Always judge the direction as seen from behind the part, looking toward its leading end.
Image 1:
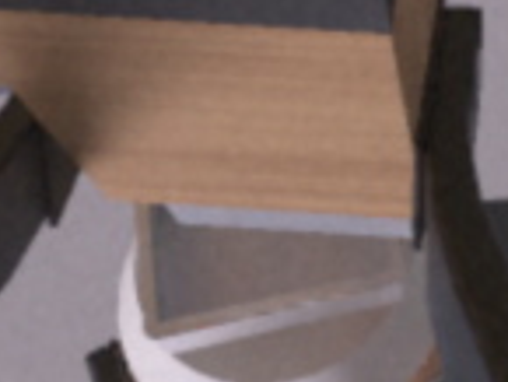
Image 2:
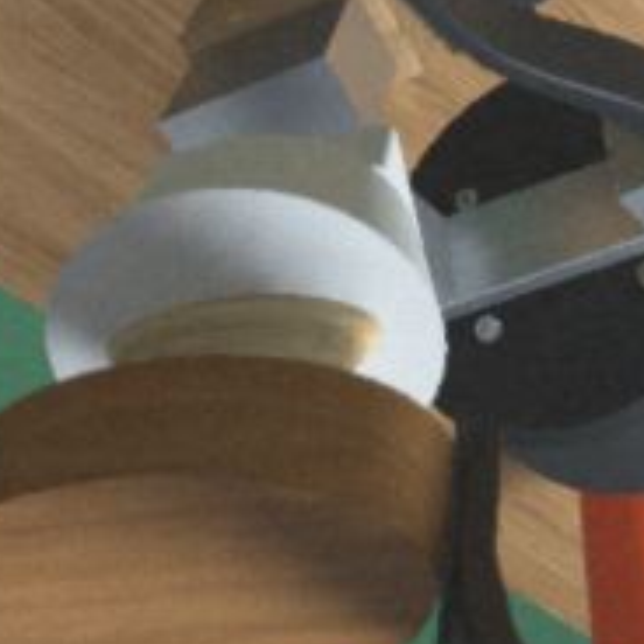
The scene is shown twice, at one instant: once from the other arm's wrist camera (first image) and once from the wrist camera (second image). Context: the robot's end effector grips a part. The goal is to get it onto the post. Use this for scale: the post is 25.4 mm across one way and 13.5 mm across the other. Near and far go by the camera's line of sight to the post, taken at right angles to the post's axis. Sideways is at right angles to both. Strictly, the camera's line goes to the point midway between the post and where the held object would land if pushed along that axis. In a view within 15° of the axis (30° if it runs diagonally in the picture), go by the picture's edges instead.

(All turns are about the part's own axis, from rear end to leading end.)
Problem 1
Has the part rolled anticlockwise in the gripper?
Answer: Yes
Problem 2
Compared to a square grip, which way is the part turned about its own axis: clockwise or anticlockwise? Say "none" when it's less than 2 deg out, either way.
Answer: Anticlockwise
